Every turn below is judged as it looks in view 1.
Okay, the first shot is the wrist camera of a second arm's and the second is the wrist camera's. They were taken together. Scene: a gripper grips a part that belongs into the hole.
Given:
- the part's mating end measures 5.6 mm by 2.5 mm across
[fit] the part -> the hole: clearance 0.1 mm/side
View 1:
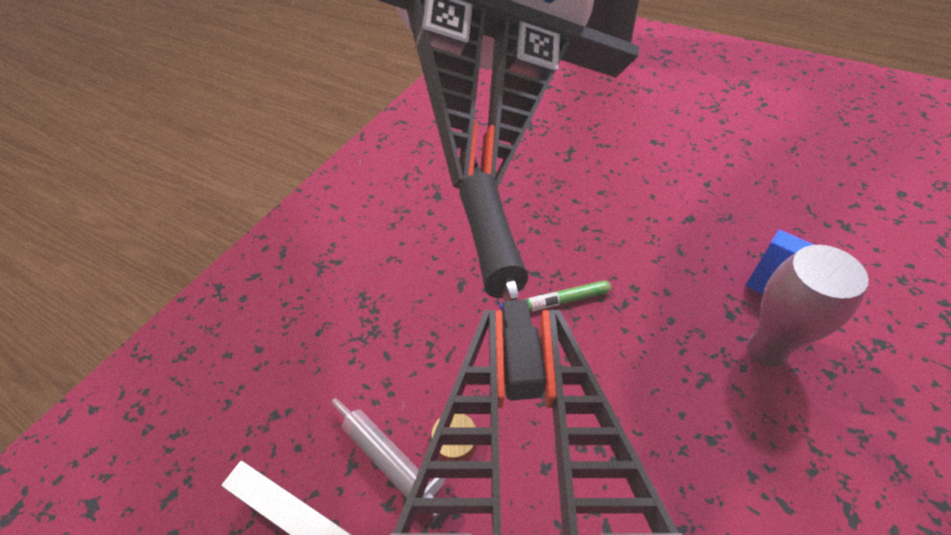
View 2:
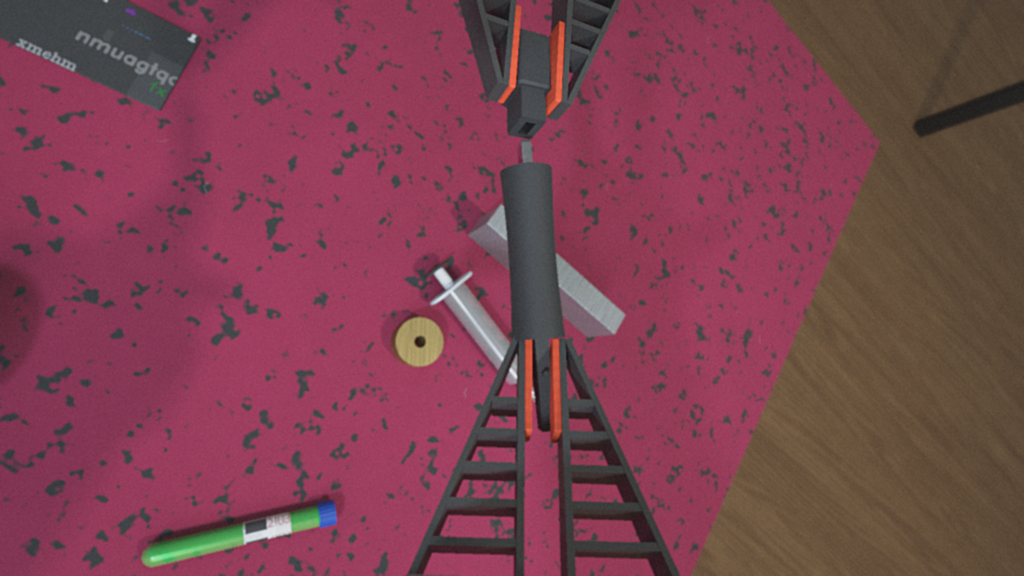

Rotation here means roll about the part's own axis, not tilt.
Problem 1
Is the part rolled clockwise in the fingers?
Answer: no
